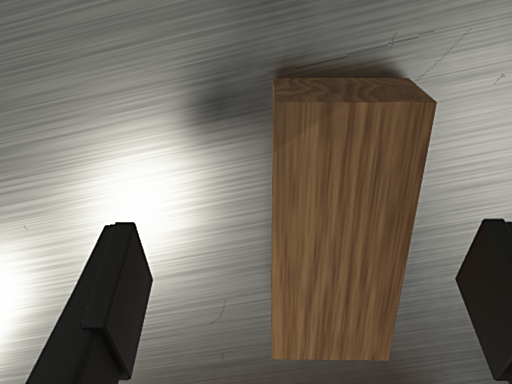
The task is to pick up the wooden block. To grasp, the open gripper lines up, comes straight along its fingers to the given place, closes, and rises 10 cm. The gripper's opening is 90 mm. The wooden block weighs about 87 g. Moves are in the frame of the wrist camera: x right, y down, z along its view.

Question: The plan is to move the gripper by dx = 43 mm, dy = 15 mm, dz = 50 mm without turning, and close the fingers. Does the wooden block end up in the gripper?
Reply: No.

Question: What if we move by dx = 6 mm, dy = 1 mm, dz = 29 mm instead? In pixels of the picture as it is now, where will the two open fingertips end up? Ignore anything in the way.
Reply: (183, 243) and (445, 241)

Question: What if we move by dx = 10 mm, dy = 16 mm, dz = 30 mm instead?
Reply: (195, 286) and (454, 285)

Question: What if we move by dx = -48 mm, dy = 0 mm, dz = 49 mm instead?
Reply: (53, 235) and (282, 233)

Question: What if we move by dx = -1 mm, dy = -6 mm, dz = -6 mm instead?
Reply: (136, 233) and (474, 231)
